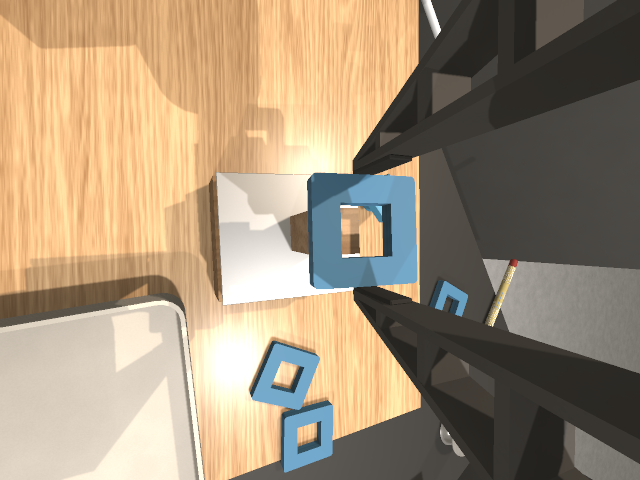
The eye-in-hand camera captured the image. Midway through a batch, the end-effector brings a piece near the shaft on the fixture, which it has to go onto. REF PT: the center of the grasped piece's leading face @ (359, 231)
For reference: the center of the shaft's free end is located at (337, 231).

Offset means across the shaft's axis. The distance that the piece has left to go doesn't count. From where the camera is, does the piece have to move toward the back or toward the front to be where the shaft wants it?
front
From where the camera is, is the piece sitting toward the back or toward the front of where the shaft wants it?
back
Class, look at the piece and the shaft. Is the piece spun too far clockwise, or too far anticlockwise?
clockwise
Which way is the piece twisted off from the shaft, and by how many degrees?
Clockwise, 2°
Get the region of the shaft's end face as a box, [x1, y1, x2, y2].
[314, 207, 359, 256]
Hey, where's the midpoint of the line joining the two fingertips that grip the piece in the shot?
(362, 230)
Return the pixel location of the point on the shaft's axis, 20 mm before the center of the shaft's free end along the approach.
(359, 230)
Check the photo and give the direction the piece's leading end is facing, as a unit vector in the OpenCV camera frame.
[-0.25, 0.02, 0.97]
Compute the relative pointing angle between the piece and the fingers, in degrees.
6
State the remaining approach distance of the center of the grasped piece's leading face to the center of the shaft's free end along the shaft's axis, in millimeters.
7 mm
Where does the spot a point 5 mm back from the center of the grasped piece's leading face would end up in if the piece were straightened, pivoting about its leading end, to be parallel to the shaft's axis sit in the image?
(365, 231)
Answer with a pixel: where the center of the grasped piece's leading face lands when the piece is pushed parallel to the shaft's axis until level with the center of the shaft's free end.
(351, 231)
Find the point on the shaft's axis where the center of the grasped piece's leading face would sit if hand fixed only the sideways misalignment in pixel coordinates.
(344, 231)
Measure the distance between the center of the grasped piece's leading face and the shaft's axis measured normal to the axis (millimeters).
6
